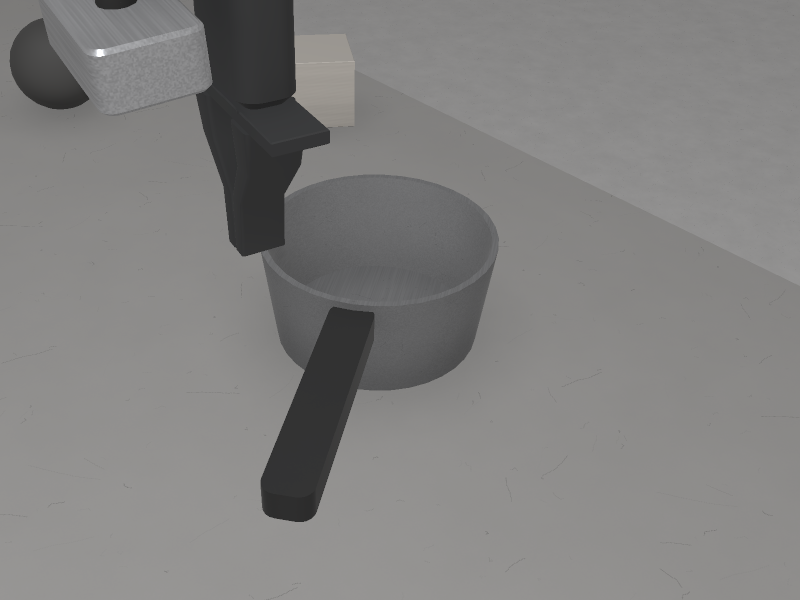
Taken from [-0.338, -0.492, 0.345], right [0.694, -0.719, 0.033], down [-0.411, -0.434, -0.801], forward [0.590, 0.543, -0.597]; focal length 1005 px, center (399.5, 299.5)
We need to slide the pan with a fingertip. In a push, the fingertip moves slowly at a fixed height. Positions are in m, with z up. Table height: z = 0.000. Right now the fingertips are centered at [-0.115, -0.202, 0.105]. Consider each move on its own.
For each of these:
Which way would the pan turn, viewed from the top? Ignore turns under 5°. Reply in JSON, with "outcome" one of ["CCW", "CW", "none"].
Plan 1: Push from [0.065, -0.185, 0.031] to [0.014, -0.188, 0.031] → {"outcome": "none"}
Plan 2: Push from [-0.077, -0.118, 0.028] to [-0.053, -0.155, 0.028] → {"outcome": "none"}
